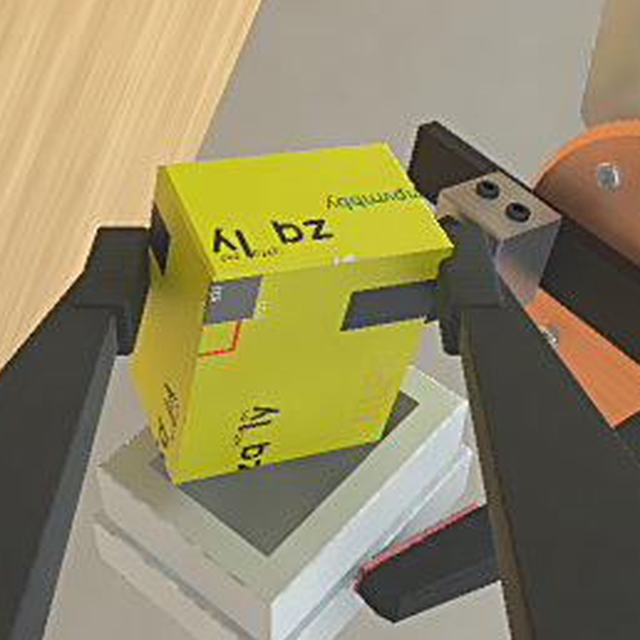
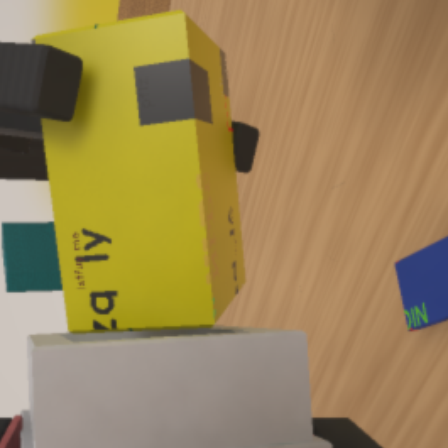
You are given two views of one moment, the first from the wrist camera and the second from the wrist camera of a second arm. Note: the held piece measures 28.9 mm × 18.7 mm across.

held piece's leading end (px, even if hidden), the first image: (253, 408)
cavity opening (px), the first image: (286, 432)
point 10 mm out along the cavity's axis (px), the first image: (286, 388)
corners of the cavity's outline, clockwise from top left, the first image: (147, 463), (302, 325), (419, 403), (268, 558)
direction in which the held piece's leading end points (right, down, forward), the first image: [-0.20, 0.70, 0.69]
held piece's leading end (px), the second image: (168, 307)
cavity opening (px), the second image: (141, 332)
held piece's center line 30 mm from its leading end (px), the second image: (145, 92)
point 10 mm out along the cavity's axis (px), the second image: (137, 261)
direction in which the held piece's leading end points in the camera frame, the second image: [0.11, 0.99, 0.14]
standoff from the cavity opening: 3 mm
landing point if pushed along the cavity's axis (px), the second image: (169, 330)
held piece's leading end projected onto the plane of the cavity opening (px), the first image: (254, 422)
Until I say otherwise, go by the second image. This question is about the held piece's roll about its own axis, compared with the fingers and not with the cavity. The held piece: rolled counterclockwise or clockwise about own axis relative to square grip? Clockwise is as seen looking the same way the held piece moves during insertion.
counterclockwise
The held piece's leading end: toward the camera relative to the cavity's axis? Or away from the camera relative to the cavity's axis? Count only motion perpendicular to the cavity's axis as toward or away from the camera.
away
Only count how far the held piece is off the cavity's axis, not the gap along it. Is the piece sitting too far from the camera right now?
Yes
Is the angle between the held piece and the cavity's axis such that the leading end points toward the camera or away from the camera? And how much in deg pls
away, 11 deg
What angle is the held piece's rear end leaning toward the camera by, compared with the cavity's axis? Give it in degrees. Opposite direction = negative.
+11
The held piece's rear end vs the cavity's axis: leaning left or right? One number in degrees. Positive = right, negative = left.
-3
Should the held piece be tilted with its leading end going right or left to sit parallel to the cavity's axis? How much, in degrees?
left, 3 deg
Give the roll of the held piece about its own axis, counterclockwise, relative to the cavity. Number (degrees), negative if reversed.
-28
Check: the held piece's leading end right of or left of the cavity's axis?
right
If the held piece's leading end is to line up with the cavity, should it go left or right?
left
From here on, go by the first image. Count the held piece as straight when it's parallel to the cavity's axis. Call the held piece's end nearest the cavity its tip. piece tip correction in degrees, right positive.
11
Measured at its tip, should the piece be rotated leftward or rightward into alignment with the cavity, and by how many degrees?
Rightward, 11°
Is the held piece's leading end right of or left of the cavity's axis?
left
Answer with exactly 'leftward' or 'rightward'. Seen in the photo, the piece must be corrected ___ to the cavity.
rightward
